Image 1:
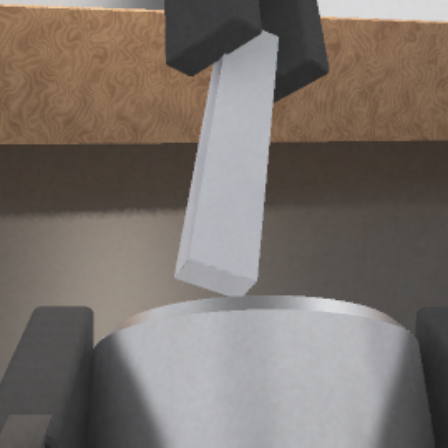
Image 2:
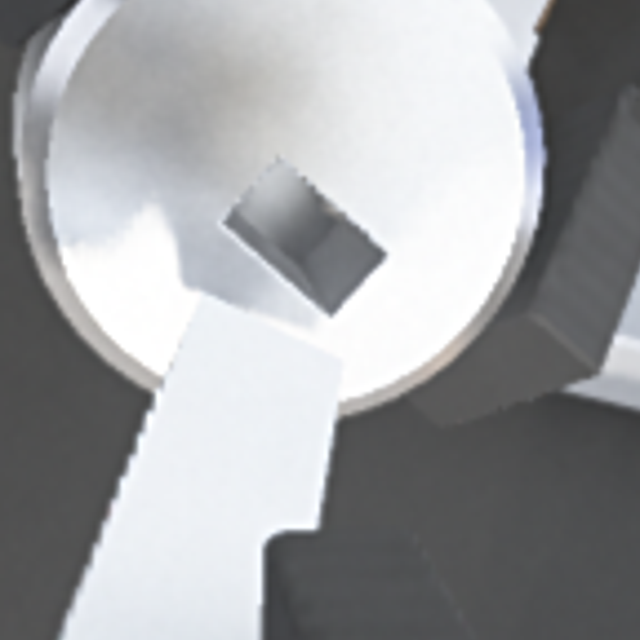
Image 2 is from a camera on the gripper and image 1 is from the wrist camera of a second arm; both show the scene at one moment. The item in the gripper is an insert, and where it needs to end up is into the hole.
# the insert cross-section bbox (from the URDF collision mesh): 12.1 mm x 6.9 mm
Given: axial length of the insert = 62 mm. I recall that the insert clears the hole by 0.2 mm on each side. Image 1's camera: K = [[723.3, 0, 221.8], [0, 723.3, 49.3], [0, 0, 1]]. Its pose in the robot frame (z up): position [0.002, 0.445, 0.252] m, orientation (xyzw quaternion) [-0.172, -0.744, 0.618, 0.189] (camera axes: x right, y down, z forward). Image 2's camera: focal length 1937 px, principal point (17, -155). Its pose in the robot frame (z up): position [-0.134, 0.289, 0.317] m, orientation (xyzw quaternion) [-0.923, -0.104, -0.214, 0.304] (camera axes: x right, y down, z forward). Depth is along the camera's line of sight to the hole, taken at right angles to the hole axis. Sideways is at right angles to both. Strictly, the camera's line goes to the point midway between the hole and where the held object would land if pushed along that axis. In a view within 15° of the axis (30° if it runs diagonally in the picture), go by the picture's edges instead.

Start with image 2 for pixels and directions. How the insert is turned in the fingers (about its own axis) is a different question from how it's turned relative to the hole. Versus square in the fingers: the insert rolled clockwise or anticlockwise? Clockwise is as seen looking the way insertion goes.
Clockwise
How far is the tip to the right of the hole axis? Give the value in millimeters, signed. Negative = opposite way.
-8.3
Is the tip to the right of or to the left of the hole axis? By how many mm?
8.3 mm left
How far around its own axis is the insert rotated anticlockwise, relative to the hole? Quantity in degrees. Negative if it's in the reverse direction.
+19
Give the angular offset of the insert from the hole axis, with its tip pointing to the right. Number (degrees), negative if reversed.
+15
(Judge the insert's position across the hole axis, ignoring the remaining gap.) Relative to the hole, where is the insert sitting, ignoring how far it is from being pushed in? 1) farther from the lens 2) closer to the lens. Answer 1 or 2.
1
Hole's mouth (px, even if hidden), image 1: (217, 343)
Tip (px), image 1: (215, 280)
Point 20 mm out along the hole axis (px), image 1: (216, 213)
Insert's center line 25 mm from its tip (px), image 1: (231, 162)
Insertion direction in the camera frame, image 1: [0.01, 0.81, -0.58]
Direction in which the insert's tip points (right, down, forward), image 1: [-0.11, 0.66, -0.75]
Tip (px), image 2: (255, 362)
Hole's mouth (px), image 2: (305, 239)
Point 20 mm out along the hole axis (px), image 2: (351, 309)
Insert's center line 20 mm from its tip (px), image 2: (223, 473)
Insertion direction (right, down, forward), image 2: [-0.02, -0.06, 1.00]
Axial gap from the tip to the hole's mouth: 12.0 mm
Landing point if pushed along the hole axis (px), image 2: (234, 316)
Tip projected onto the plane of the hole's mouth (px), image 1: (215, 358)
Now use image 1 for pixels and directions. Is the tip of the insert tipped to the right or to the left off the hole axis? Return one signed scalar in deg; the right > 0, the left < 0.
-7
